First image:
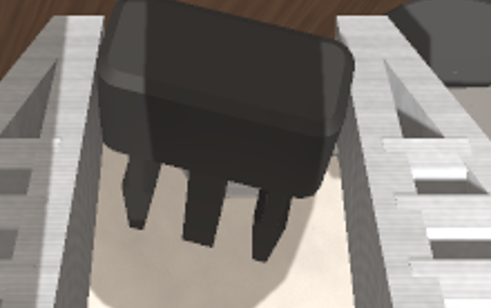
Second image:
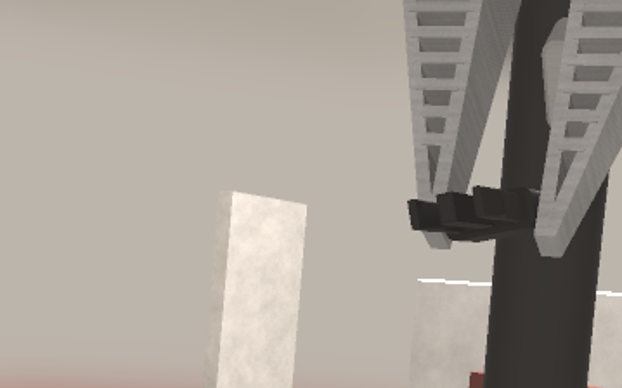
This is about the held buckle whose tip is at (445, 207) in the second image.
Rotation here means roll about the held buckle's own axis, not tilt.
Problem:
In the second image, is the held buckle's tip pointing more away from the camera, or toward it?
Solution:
Toward
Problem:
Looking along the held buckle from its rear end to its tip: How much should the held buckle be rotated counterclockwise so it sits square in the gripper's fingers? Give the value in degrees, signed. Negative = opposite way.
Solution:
14
